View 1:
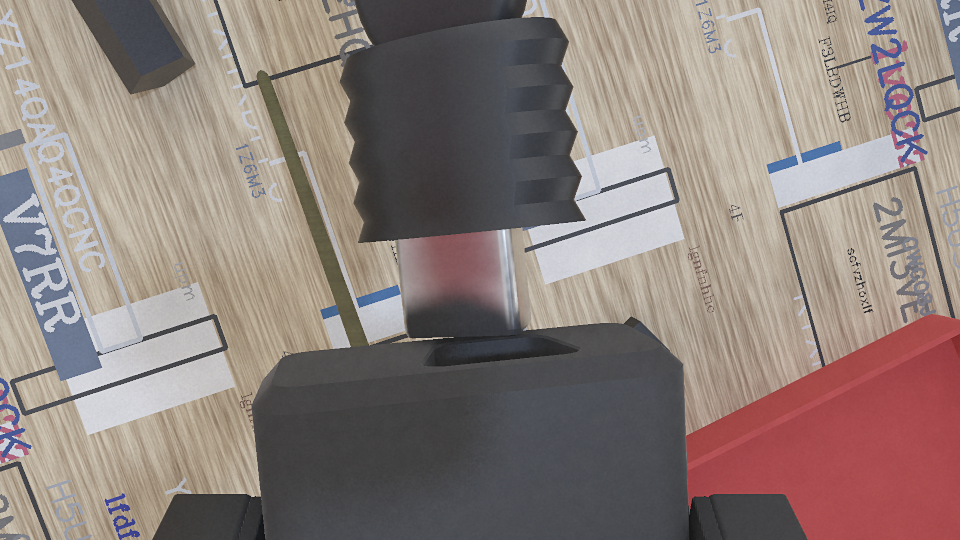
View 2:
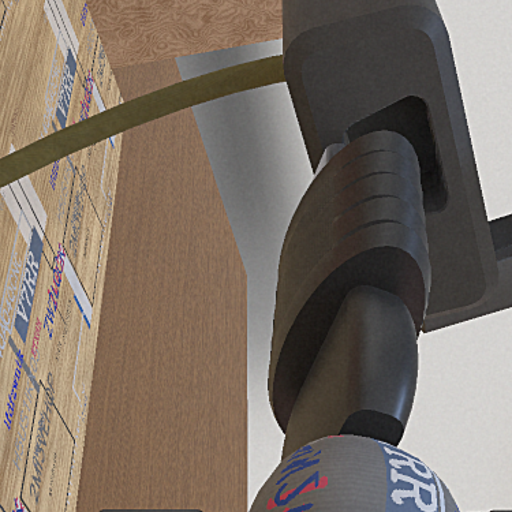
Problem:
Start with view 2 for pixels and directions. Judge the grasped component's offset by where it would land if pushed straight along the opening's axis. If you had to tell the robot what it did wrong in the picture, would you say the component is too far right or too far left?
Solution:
I'd say it's too far left.

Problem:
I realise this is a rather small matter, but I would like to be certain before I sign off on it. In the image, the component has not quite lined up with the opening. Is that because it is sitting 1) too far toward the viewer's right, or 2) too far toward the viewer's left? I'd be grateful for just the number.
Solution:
2

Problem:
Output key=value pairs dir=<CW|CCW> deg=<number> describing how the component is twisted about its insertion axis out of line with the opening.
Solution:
dir=CW deg=35.4

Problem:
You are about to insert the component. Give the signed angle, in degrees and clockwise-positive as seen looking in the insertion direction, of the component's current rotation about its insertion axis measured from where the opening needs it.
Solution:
+35.4°

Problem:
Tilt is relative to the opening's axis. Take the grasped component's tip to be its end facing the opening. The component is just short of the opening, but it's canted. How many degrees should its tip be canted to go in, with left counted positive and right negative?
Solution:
+3.7°

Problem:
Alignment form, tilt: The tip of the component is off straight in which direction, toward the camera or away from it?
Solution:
The tip is off straight by 1.9° toward the camera.

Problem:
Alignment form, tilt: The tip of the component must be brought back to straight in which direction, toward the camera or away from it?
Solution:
The tip must be brought back 1.9° away from the camera.

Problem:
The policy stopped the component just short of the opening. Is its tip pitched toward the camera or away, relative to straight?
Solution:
Its tip is pitched toward the camera.

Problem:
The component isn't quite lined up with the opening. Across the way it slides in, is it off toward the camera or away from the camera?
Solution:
away
